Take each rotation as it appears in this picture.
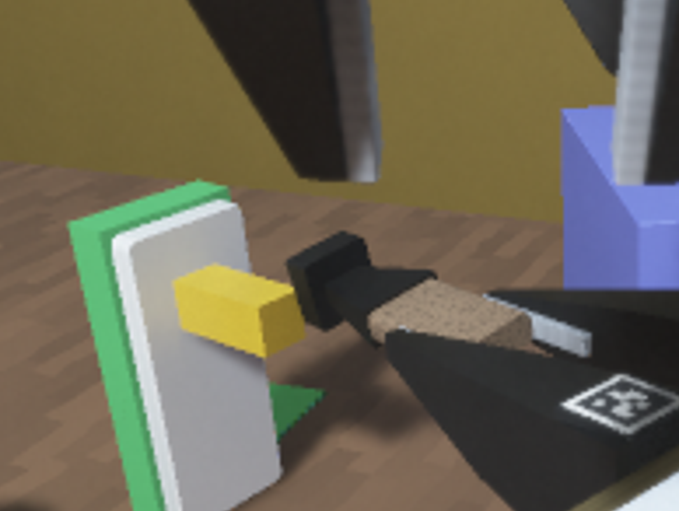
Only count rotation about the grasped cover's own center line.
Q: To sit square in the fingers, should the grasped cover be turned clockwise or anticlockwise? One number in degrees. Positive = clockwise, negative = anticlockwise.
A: 9
